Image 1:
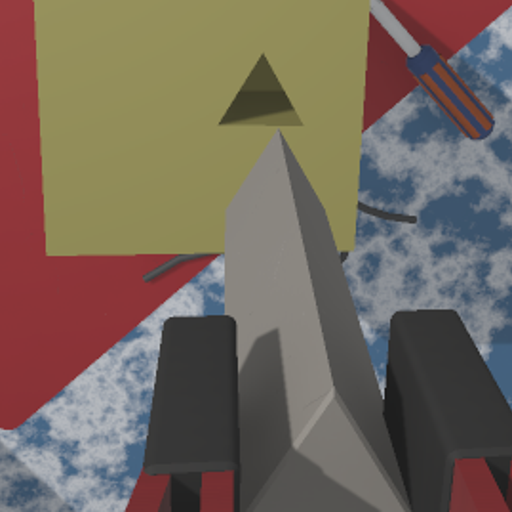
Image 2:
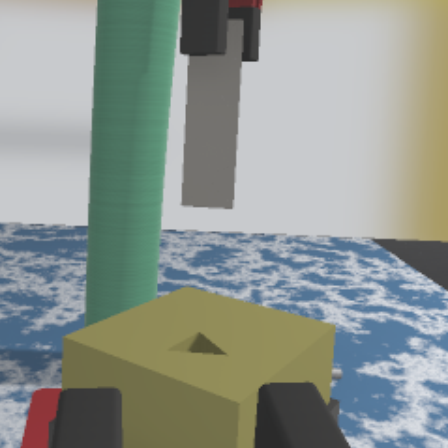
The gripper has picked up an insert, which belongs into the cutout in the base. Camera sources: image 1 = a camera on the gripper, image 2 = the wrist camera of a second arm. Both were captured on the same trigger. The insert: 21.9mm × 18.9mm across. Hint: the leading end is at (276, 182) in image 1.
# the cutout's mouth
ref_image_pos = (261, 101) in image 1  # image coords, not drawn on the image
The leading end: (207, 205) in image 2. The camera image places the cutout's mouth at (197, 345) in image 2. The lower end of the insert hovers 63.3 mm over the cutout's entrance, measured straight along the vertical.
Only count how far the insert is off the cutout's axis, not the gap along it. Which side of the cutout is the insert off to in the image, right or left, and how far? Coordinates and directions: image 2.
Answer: Right, 1.2 mm
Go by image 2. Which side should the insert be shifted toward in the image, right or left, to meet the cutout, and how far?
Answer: Left, 1.2 mm
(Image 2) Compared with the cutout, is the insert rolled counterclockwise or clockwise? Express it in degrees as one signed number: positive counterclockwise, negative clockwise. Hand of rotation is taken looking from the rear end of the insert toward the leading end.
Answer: 0
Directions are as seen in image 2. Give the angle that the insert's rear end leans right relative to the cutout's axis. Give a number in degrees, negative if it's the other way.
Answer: 0
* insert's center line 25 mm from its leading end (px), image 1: (285, 239)
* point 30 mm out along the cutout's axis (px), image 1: (267, 135)
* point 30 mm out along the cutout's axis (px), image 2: (201, 279)
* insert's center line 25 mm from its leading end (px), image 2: (210, 147)
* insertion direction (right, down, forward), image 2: [-0.04, 0.99, 0.10]
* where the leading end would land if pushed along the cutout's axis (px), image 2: (200, 346)
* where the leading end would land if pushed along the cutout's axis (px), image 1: (261, 97)
